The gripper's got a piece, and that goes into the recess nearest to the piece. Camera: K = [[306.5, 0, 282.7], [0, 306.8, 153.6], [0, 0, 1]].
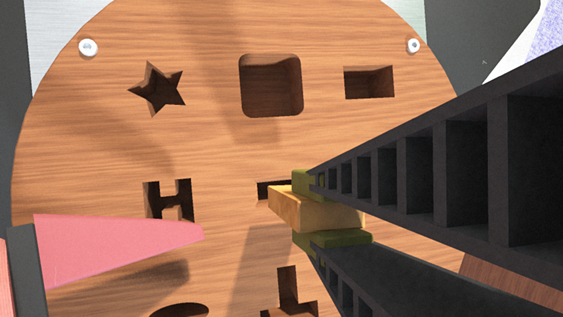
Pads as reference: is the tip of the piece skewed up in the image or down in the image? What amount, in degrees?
0°
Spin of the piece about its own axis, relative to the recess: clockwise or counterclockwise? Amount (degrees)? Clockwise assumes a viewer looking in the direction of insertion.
4° clockwise
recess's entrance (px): (280, 191)
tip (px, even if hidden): (291, 195)
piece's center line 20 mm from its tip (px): (306, 202)
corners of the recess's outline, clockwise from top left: (257, 183), (301, 178), (302, 198), (258, 203)
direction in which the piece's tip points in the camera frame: [-0.23, 0.01, 0.97]
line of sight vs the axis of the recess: 14°
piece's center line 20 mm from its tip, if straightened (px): (305, 203)
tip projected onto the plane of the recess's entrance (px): (283, 190)
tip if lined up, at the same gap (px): (288, 195)
